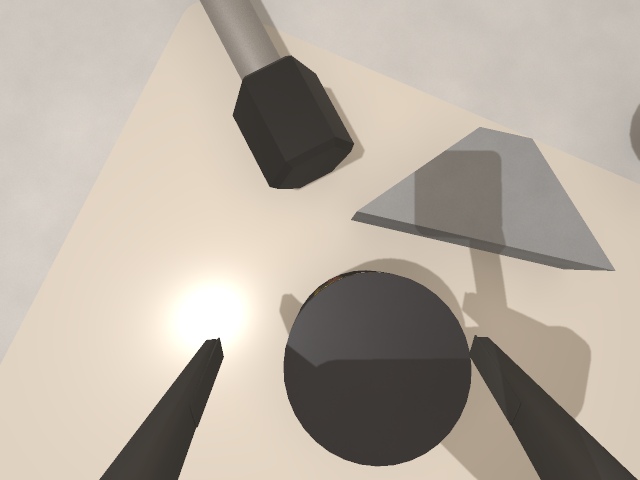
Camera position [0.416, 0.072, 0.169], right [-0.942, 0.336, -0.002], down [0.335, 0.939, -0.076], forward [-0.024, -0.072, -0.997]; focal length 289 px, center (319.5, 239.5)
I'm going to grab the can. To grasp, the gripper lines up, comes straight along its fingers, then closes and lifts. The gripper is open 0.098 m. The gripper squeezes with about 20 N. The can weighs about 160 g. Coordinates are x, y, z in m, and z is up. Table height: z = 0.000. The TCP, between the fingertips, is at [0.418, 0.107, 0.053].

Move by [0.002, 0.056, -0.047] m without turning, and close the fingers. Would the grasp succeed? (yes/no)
no

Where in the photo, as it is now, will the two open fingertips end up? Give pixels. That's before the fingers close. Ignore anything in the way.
[280, 422] and [461, 420]

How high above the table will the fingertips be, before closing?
0.006 m
